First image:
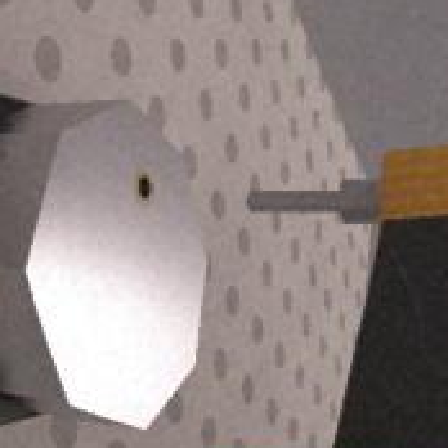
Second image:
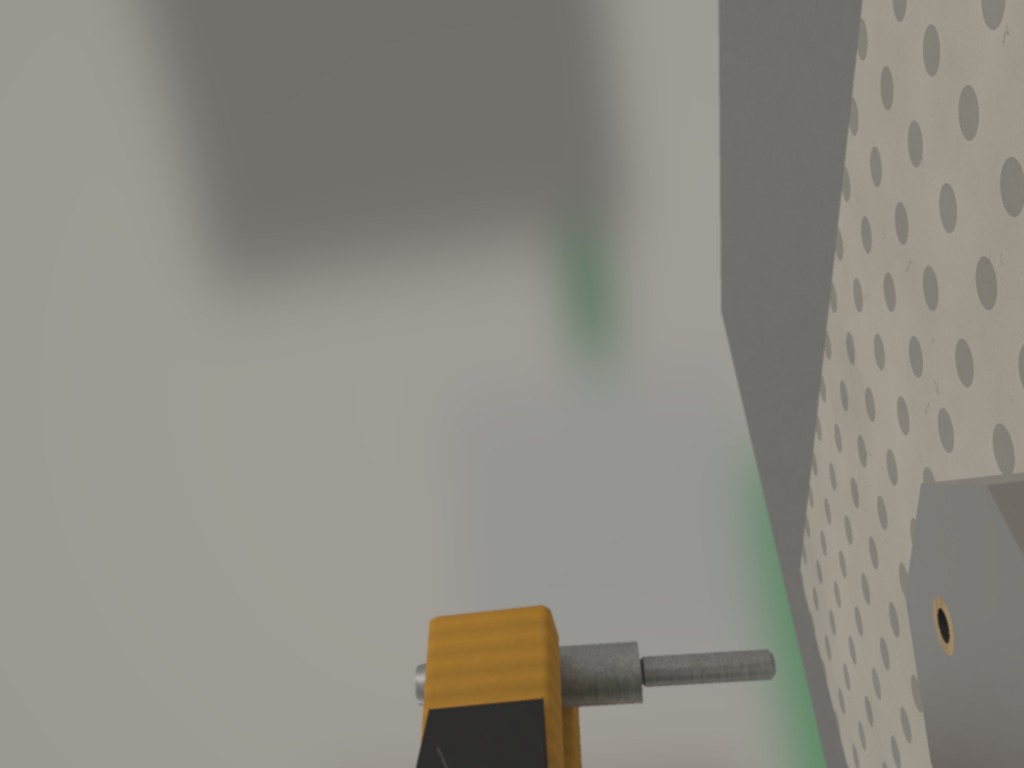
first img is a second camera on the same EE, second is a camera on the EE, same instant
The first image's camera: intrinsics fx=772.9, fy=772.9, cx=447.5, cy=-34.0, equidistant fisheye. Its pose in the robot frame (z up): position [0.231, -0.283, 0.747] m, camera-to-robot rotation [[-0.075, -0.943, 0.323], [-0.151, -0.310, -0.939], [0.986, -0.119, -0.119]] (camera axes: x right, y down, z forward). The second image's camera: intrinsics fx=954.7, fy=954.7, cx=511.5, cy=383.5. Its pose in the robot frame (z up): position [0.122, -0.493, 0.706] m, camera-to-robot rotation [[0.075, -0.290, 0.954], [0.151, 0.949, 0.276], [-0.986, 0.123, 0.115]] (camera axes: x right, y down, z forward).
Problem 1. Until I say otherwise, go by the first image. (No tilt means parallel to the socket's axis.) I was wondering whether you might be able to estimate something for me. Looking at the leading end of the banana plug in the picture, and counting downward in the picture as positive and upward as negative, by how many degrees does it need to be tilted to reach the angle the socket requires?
+3°
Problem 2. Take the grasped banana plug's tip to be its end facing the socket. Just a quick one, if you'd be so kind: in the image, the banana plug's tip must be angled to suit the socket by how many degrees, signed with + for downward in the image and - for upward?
+3°
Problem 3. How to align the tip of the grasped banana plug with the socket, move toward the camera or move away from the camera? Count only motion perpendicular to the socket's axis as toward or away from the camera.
away
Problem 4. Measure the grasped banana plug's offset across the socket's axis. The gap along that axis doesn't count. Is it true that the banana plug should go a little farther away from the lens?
Yes
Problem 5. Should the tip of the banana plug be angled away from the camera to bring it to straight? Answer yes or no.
yes
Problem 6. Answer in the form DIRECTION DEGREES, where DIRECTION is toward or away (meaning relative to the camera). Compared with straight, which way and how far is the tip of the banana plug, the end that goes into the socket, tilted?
toward 3
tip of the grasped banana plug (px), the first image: [248, 201]
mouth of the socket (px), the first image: [144, 187]
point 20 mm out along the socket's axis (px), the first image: [235, 185]
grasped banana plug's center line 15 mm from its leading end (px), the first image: [327, 201]
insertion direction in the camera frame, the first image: [-0.99, 0.12, 0.12]
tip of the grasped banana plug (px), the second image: [773, 664]
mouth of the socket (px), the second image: [943, 625]
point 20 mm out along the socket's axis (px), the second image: [792, 639]
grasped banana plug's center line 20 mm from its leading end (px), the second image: [624, 672]
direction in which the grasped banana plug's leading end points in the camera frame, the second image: [1.00, -0.08, -0.06]
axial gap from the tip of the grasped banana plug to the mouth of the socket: 23 mm
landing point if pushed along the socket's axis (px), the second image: [952, 648]
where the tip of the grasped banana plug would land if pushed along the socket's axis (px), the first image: [140, 202]
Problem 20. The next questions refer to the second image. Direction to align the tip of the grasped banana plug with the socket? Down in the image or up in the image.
up
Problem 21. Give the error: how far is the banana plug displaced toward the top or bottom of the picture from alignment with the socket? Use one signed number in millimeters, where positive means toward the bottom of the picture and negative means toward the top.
+3 mm
